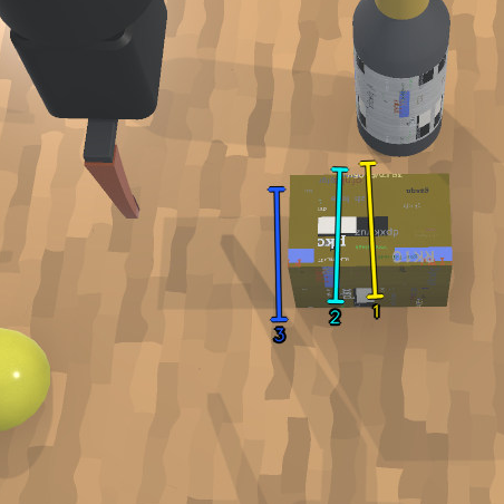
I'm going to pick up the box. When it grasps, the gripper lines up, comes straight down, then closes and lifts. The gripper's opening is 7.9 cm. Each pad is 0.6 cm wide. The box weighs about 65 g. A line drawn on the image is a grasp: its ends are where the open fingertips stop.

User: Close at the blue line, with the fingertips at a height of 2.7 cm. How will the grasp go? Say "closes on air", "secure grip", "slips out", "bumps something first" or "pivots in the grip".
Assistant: closes on air
